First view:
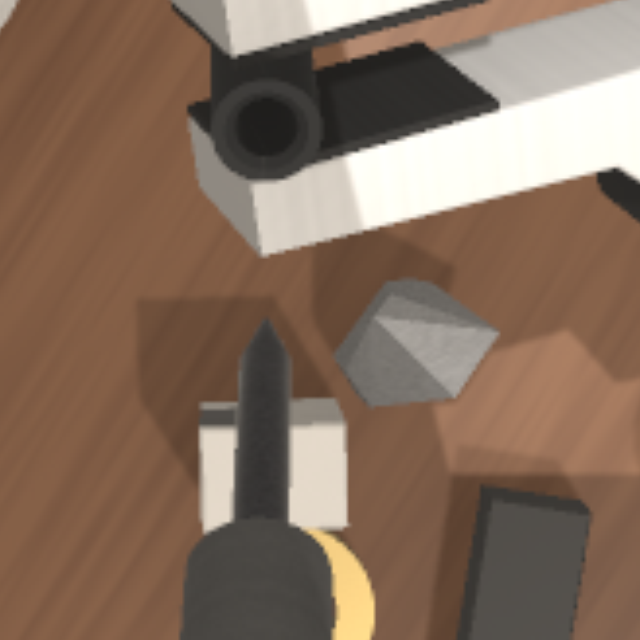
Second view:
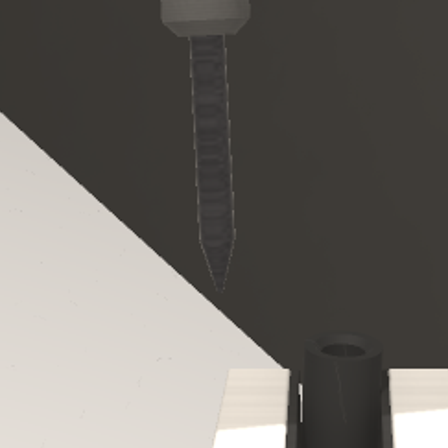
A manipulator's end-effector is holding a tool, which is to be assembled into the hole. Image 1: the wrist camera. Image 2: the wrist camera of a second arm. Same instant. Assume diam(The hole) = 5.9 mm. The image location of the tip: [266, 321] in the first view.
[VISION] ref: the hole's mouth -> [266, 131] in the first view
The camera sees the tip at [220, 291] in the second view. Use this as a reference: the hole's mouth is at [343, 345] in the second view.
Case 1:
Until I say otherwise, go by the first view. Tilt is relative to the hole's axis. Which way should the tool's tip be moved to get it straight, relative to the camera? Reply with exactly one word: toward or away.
away

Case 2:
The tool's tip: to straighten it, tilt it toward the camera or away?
Away, by 6°.
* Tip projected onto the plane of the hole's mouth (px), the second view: [218, 333]
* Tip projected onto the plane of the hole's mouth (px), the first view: [264, 293]
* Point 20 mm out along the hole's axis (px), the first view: [273, 223]
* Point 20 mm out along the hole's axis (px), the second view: [350, 193]
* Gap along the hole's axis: 6 mm
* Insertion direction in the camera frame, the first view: [-0.03, -0.38, 0.92]
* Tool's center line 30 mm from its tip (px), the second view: [208, 64]
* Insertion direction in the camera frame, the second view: [-0.04, 1.00, 0.05]

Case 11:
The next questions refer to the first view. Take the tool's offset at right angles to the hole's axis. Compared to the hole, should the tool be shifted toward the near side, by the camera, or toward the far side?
Toward the near side, 17 mm.
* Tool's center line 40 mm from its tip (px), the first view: [257, 611]

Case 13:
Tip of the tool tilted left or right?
Right

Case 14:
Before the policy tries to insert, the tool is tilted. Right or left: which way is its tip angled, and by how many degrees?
Right, 3 degrees

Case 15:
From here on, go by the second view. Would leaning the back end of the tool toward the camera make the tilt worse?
No

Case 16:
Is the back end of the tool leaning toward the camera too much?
No

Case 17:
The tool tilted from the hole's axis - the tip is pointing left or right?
Right
